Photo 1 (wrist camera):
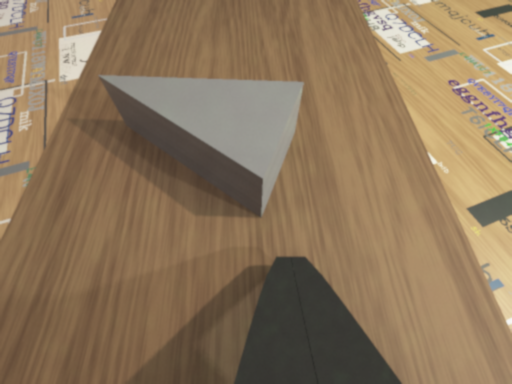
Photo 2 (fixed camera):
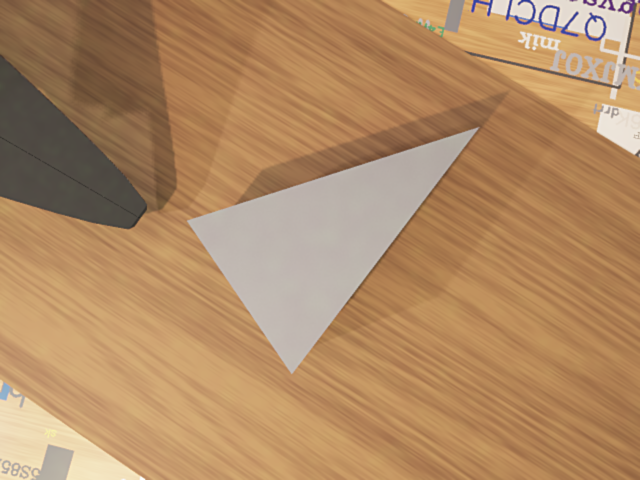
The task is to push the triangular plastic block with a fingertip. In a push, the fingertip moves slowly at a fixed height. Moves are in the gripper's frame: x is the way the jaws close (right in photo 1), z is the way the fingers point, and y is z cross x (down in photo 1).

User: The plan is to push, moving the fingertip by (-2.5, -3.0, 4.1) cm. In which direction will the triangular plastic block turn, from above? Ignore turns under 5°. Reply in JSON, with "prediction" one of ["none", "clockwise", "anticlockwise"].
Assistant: {"prediction": "none"}

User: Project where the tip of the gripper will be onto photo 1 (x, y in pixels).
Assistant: (243, 179)

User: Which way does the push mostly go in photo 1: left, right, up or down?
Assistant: up
